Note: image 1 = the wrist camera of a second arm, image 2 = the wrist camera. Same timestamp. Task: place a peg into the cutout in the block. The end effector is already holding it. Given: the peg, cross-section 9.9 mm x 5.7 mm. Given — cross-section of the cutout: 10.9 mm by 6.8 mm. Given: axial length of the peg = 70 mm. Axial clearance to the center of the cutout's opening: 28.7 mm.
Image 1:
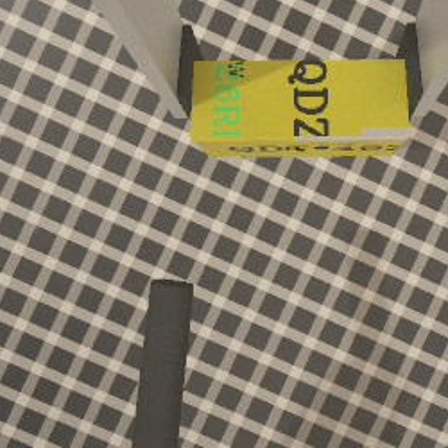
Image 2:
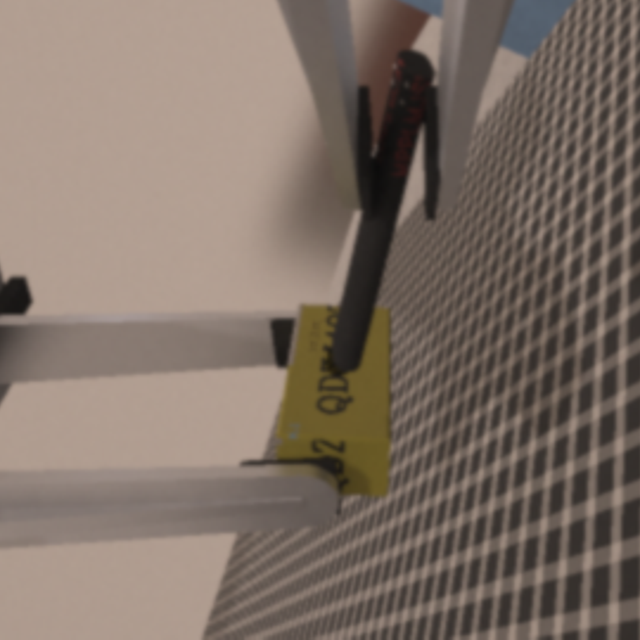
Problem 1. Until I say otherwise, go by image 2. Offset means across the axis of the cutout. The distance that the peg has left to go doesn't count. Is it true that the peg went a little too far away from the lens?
No

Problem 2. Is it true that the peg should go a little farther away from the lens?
Yes

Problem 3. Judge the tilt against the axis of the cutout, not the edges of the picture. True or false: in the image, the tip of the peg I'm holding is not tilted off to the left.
False

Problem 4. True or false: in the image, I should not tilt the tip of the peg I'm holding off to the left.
True

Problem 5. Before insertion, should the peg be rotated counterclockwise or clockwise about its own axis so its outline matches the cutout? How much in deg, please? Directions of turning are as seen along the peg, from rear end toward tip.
Clockwise, 12°

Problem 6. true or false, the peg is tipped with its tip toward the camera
false

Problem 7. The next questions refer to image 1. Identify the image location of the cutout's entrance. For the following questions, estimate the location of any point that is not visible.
[306, 149]

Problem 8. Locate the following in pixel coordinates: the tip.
[172, 282]

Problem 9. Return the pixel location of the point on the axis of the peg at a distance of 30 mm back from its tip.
[155, 434]

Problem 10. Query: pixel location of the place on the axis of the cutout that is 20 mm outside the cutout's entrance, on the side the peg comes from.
[308, 240]

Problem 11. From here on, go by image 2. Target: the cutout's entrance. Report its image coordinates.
[339, 359]

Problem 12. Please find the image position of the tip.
[345, 354]

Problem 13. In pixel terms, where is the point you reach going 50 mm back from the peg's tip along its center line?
[393, 157]

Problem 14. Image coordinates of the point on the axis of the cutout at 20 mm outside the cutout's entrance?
[341, 295]

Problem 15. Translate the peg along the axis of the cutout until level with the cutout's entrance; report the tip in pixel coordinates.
[341, 456]

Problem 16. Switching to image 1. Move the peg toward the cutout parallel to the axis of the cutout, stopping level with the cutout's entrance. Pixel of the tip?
[180, 151]
